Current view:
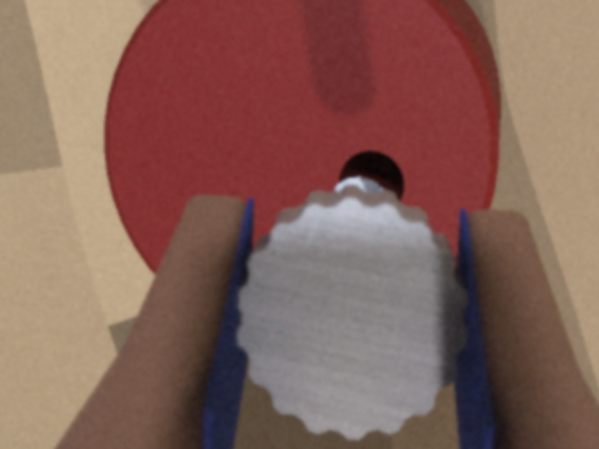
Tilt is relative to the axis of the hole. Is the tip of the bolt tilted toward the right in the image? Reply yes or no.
no
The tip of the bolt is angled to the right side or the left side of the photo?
It is angled to the left side.
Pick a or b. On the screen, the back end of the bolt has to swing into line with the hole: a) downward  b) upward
a
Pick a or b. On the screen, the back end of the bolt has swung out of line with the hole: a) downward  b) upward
b
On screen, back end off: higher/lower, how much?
Higher, 2.5°
